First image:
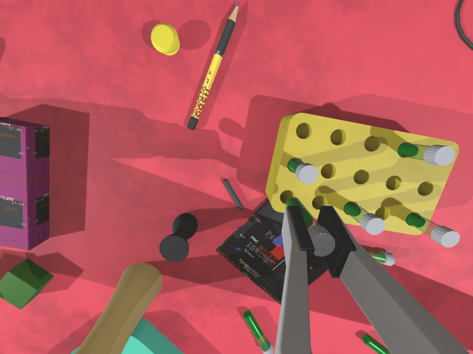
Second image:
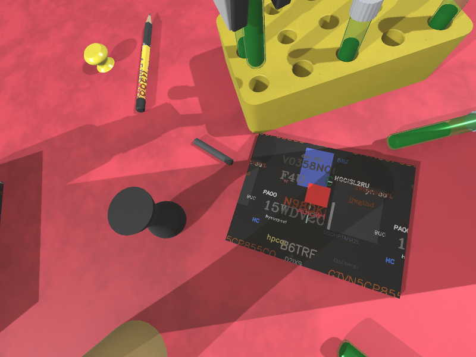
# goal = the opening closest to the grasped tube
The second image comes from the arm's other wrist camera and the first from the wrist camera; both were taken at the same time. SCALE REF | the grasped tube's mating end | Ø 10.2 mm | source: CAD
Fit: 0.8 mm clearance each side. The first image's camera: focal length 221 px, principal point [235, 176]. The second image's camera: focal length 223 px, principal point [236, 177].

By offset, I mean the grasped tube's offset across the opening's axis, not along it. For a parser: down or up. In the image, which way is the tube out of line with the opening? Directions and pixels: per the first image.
up
